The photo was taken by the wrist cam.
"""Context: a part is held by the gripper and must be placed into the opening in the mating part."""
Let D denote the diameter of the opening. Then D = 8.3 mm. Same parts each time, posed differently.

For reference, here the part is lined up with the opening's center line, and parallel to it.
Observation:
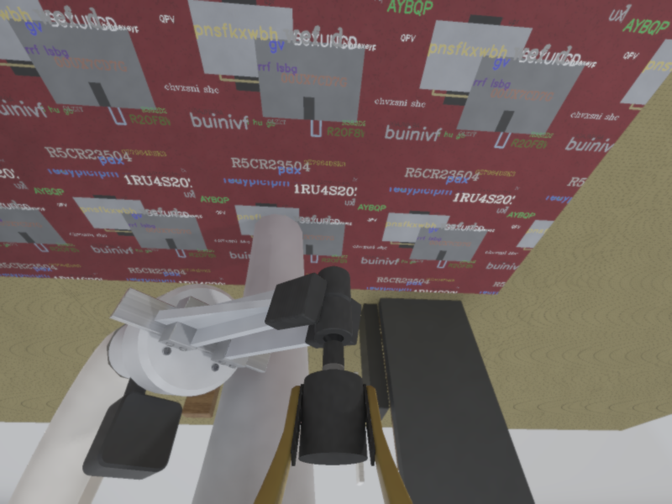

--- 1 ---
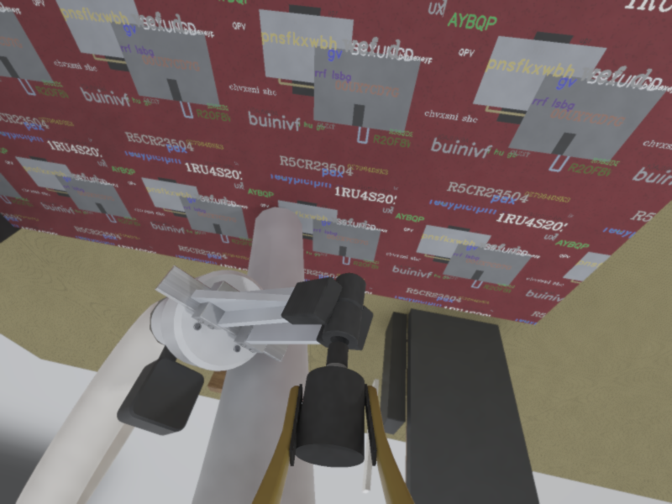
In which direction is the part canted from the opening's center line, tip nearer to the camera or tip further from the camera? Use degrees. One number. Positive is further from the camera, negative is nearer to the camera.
7
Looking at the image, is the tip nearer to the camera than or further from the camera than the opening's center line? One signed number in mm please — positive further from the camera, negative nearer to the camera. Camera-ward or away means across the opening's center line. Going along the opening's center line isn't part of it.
-5.9

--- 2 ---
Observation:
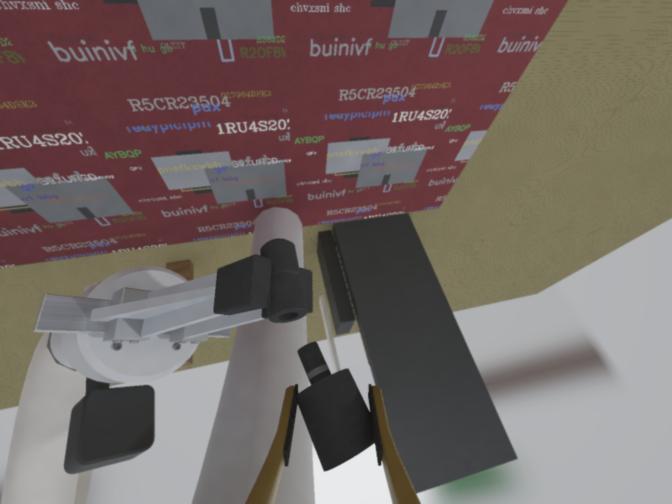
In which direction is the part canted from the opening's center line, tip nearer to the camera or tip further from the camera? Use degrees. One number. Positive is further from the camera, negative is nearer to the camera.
1
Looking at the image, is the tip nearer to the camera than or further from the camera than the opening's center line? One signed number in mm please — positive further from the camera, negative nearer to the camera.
0.1

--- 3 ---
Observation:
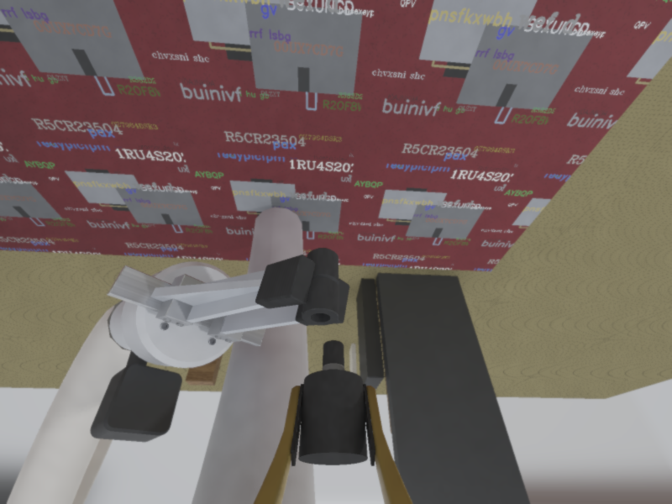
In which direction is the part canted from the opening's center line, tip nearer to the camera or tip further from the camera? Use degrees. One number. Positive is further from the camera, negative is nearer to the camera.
5
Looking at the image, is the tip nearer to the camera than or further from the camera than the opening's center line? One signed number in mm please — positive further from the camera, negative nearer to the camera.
-0.3

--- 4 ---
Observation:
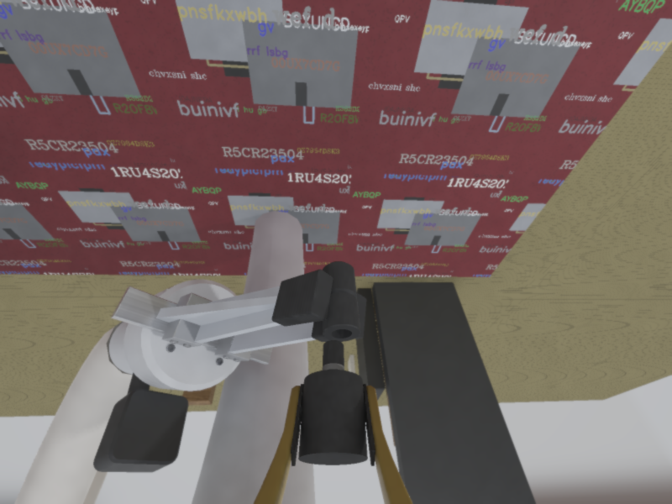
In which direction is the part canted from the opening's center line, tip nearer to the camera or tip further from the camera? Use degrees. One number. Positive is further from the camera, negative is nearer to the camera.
3
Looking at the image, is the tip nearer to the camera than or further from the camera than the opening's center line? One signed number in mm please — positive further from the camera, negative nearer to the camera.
-0.6

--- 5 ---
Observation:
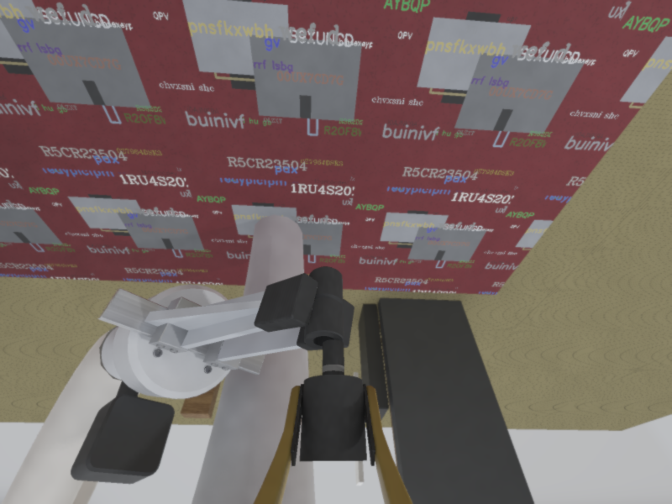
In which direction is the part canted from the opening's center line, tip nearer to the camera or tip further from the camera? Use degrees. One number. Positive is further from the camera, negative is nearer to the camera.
-8

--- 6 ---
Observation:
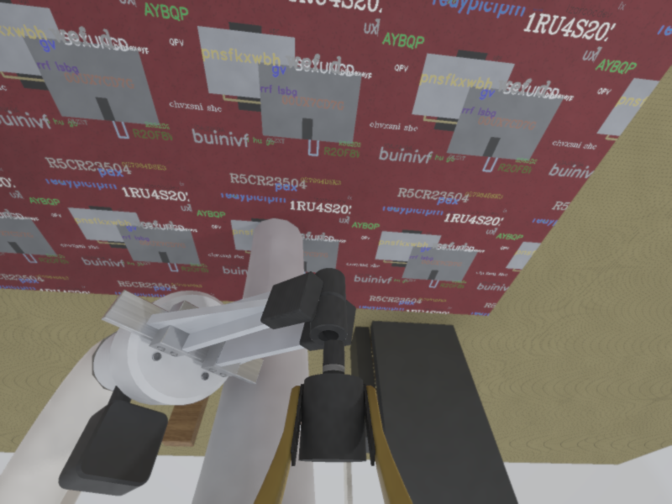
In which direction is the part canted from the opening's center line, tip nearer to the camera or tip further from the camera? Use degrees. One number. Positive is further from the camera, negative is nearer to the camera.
-11
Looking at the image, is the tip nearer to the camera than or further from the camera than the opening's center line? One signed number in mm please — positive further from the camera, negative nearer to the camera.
-2.4
